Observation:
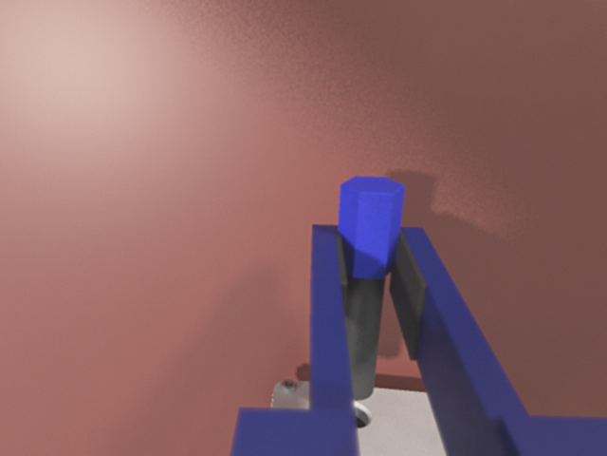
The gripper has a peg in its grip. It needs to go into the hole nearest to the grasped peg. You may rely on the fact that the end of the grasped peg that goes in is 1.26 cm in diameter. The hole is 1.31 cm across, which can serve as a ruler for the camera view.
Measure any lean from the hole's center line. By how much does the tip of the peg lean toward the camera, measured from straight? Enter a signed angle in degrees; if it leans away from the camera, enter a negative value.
-9°

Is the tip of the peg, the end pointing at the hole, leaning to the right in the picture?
Yes

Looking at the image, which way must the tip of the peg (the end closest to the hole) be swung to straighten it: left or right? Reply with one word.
left
